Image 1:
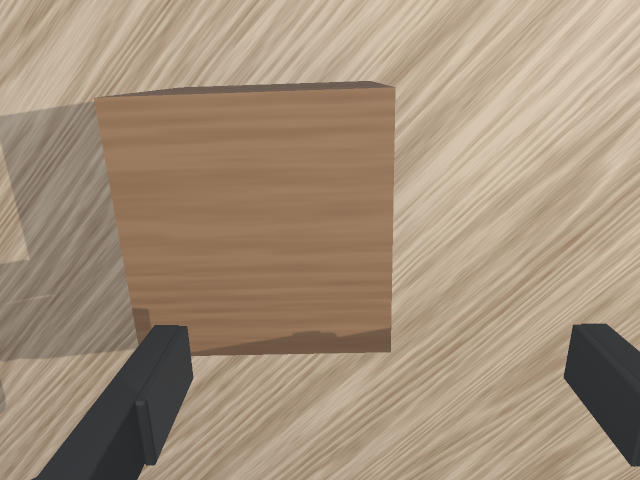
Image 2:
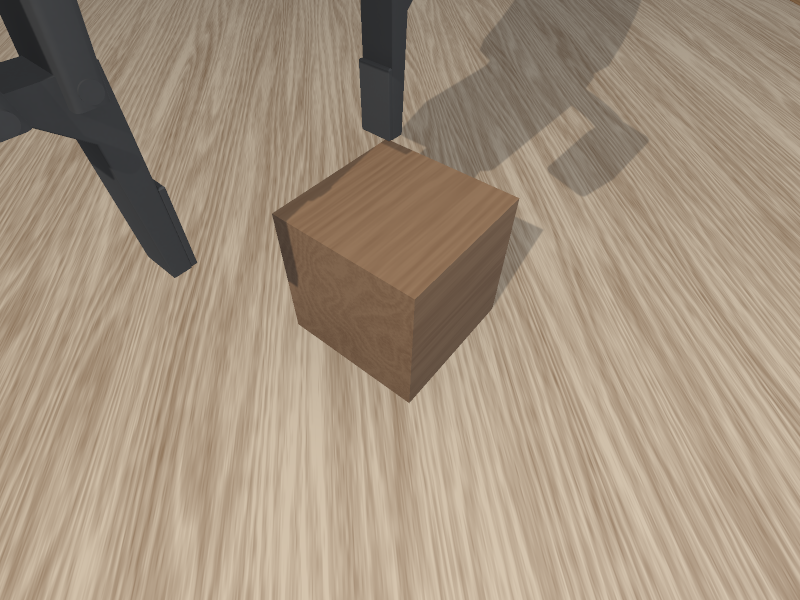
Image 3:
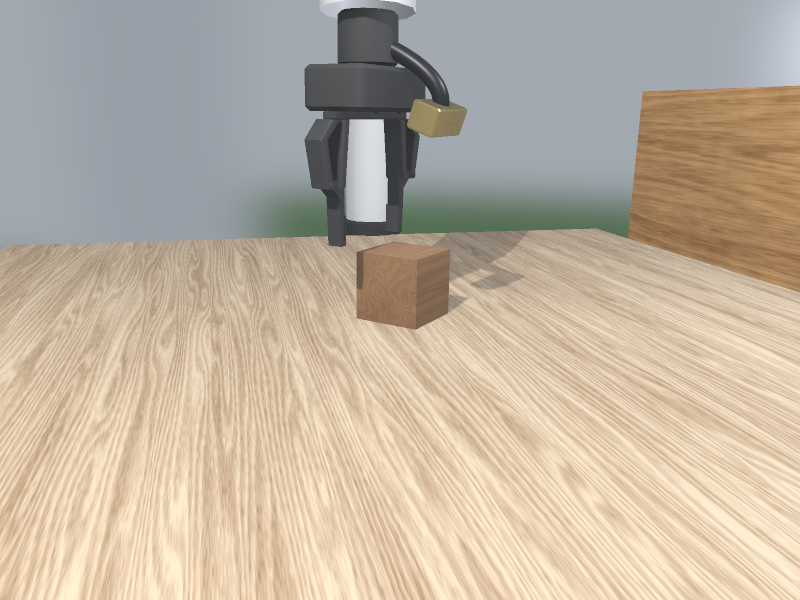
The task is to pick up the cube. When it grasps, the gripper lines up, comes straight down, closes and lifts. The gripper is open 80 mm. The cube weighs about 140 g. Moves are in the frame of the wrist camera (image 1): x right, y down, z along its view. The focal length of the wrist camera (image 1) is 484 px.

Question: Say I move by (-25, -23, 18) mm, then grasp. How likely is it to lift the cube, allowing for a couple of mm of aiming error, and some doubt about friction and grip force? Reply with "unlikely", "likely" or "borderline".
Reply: likely

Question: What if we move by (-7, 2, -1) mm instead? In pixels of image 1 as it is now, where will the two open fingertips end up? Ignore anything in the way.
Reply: (154, 361) and (534, 361)

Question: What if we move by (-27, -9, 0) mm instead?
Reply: (65, 308) and (439, 306)

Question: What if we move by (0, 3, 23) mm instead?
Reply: (214, 341) and (522, 340)

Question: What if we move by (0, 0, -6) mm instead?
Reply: (183, 358) and (581, 357)

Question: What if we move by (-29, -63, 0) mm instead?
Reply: (56, 59) and (430, 53)

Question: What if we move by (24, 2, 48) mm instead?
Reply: (309, 323) and (566, 322)
